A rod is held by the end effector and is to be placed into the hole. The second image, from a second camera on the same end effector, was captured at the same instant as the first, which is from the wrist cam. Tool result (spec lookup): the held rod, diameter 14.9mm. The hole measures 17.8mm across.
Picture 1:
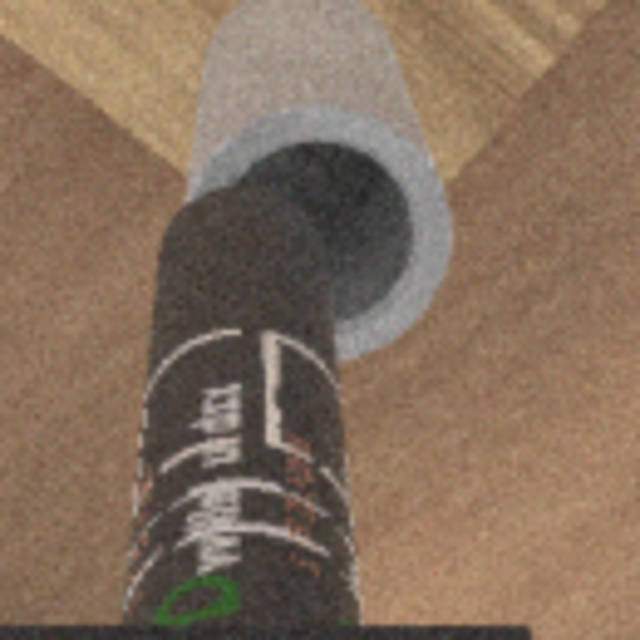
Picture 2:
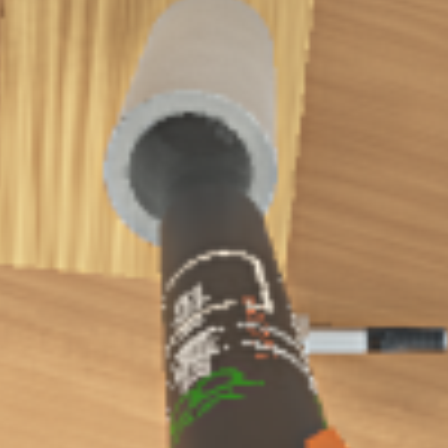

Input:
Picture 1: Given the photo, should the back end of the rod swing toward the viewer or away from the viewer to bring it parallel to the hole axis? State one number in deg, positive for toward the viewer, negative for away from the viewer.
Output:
+6.6
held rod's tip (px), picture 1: (242, 263)
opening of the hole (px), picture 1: (317, 237)
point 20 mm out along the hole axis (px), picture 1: (324, 307)
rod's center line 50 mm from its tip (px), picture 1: (242, 582)
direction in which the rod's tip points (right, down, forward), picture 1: [0.00, -0.38, 0.93]
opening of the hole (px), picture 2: (189, 174)
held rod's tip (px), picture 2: (212, 235)
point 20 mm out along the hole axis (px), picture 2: (181, 226)
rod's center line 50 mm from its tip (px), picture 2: (239, 390)
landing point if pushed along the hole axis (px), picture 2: (215, 212)
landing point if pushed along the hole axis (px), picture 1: (243, 234)
